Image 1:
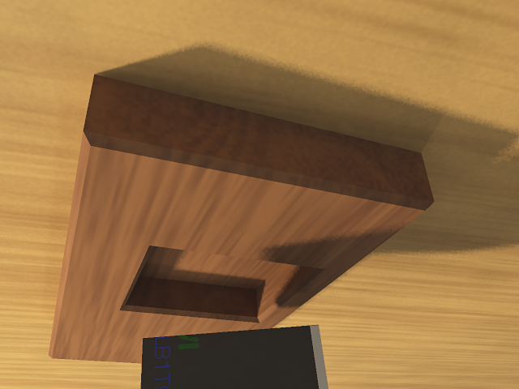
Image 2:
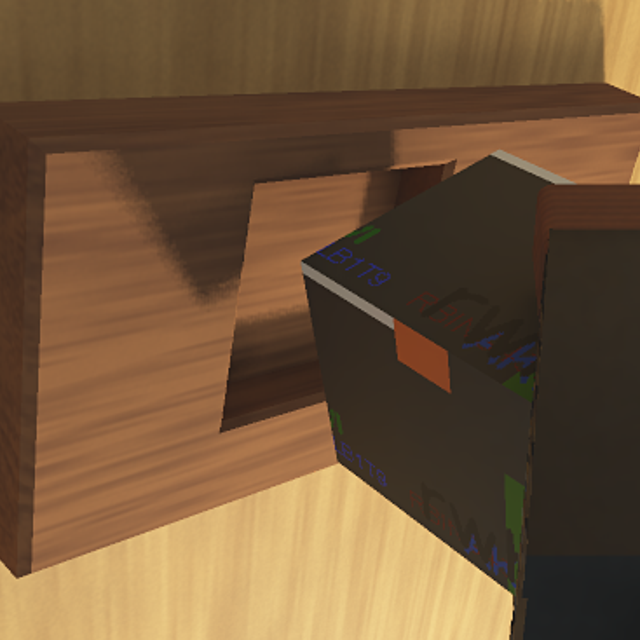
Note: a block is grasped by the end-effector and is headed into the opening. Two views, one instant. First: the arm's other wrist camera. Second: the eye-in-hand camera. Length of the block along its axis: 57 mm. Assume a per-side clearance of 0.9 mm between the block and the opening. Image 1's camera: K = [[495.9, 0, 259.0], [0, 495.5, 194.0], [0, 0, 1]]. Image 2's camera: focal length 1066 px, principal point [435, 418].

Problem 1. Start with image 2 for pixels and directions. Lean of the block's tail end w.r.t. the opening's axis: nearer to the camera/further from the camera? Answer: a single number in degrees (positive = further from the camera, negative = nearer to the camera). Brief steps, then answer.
If it were straight, the block would be seen about 55° from end-on
It's seen about 52° from end-on
Its tail end leans 55 - 52 = 3° nearer to the camera, so its tip points further from the camera
Answer: -3
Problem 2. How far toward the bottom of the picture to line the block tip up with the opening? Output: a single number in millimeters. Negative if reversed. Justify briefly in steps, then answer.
Tip at [415, 308], opening at [340, 292]
Gap along the axis ≈ 13.8 mm
Pushed straight in, it lands at [345, 264]
Its miss has a component of 26.3 px toward the top of the picture
Scale that way ≈ 7.27 px/mm
Offset = 26.3 / 7.27 = 3.6 mm
Answer: 3.6
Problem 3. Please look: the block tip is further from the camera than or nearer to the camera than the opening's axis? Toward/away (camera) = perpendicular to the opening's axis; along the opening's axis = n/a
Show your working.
Image 2: tip at [415, 308], opening at [340, 292]
Image 1: tip at [233, 355], opening at [214, 291]
Let g be the gap along the axis, d the offset away from image 2's camera, and s the offset downward in image 2
s ≈ -3.6 mm
In image 2 it looks 9.2 mm out along the axis: 0.77 g + 0.63 d + 0.01 s = 9.2
In image 1 it looks 4.1 mm across the axis (right is positive): -0.75 d - 0.66 s = 4.1
Solving: g = 13.9 mm, d = -2.3 mm
Answer: Nearer
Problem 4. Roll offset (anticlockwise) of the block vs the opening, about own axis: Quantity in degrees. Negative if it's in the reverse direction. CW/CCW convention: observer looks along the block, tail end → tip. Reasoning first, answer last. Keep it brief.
Across its tip, its midline runs from [319, 369] to [501, 254]
Matched to the opening, that would run from [319, 329] to [497, 291]
So it's rolled about 20° anticlockwise
Answer: 20
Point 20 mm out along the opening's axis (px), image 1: [213, 385]
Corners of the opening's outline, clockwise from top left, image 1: [154, 248], [317, 270], [257, 321], [124, 309]
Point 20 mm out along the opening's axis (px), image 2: [442, 359]
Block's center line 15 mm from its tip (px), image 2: [499, 358]
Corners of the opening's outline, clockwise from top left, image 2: [260, 187], [450, 166], [402, 372], [226, 424]
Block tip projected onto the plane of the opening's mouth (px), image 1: [232, 293]
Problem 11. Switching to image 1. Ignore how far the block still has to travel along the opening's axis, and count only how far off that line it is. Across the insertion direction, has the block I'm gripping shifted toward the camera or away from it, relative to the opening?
It has shifted away from the camera.
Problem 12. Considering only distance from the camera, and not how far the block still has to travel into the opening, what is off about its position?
It is too far from the camera
